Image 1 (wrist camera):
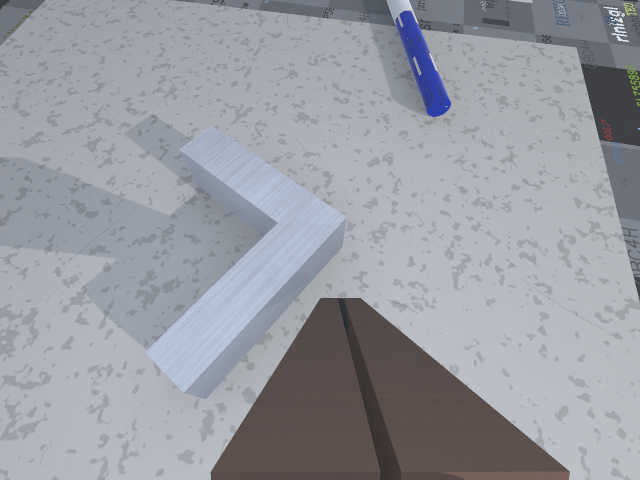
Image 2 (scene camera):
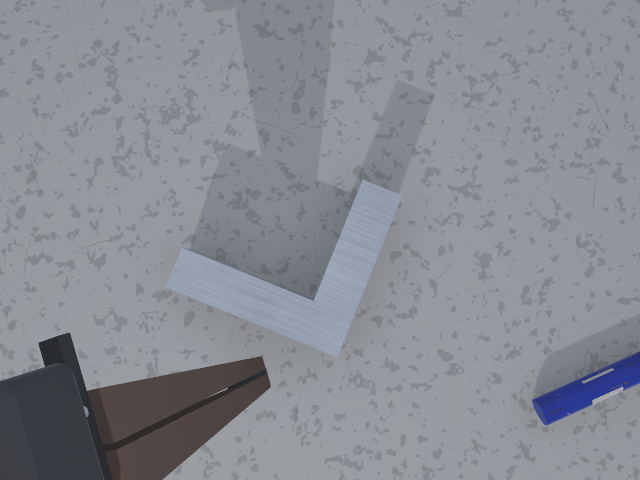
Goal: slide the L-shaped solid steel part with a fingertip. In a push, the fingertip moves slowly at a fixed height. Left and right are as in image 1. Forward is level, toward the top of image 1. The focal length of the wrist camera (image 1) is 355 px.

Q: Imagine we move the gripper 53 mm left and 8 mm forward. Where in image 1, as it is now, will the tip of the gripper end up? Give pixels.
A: [221, 287]

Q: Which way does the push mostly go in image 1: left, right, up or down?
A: left

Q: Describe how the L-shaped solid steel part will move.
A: It slides, and turns clockwise by about 25° (seen from above).
